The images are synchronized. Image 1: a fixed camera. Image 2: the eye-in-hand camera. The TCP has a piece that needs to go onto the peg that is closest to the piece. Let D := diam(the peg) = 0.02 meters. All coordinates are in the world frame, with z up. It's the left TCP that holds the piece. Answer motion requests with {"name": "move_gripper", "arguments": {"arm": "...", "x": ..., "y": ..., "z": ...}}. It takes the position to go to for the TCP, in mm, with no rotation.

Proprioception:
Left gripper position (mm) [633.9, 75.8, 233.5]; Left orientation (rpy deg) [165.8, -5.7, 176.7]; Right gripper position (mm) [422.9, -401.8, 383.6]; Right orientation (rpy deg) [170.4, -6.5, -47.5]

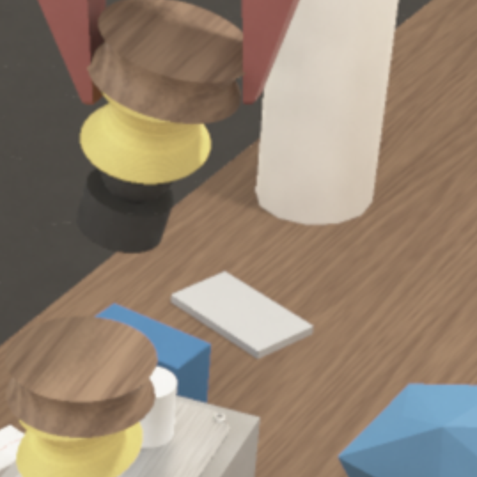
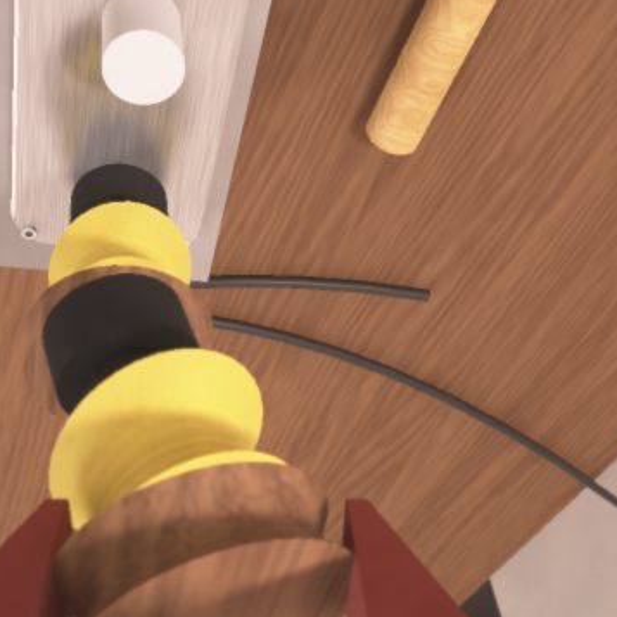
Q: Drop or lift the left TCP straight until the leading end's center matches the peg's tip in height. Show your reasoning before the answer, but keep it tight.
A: Now at [633.9, 75.8, 233.5]
Move by [0.0, 0.0, -70.3]
x: 633.9 + 0.0 = 633.9
y: 75.8 + 0.0 = 75.8
z: 233.5 - 70.3 = 163.2
Final answer: {"name": "move_gripper", "arguments": {"arm": "left", "x": 633.9, "y": 75.8, "z": 163.2}}
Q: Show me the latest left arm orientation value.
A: [165.8, -5.7, 176.7]
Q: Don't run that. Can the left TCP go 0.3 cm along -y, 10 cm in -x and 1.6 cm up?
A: {"name": "move_gripper", "arguments": {"arm": "left", "x": 533.9, "y": 72.8, "z": 249.5}}
